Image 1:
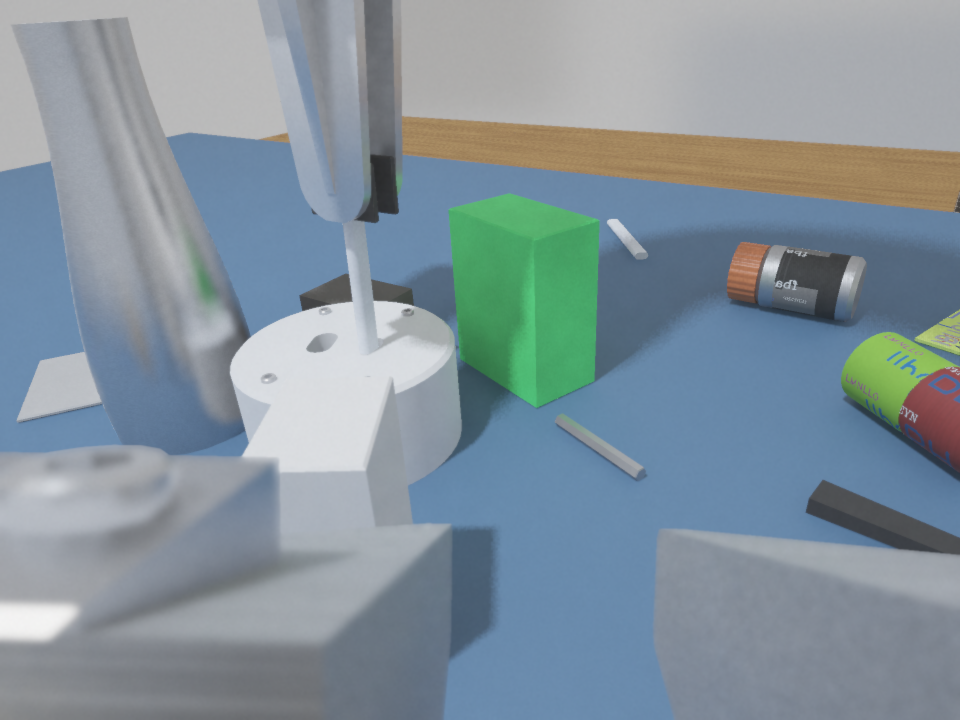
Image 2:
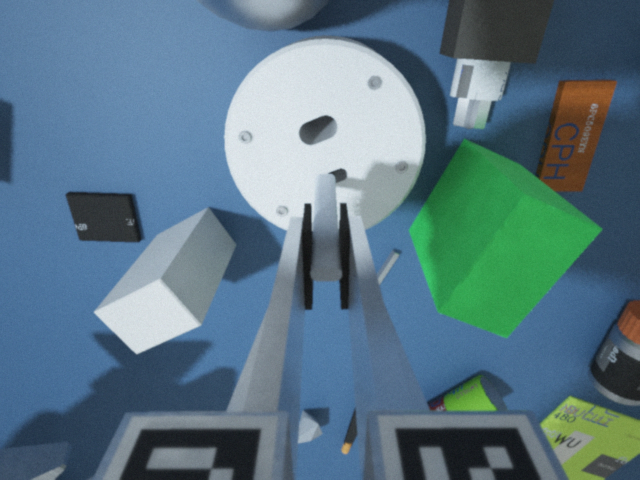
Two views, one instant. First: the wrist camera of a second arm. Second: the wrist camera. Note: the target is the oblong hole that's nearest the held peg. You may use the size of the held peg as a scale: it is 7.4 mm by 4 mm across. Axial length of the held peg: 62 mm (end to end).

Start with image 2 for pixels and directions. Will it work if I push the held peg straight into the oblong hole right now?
No. Turn the held peg 21.4° counterclockwise, as seen from its back end. Shift the held peg 4 mm right and 1 mm to the near side. Then guide it straight in.
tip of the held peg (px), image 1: [369, 349]
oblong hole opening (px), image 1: [375, 343]
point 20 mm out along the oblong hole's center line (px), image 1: [366, 286]
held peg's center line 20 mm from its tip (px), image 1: [361, 291]
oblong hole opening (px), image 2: [336, 176]
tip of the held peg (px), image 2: [325, 179]
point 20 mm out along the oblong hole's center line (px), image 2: [337, 197]
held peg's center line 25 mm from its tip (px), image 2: [325, 207]
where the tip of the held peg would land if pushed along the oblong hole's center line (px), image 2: [325, 178]
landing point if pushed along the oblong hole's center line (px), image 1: [369, 350]
